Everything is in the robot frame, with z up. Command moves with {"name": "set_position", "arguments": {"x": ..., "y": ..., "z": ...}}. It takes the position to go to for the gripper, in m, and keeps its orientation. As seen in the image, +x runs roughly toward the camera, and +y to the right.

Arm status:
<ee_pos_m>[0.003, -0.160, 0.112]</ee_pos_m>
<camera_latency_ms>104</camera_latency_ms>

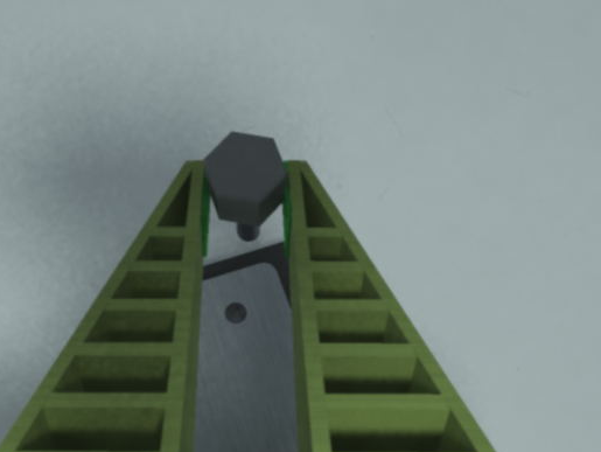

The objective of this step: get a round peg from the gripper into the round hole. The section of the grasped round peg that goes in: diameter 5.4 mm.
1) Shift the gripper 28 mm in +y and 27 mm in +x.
{"name": "set_position", "arguments": {"x": 0.030, "y": -0.132, "z": 0.112}}
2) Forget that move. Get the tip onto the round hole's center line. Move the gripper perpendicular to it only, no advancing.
{"name": "set_position", "arguments": {"x": 0.001, "y": -0.164, "z": 0.112}}
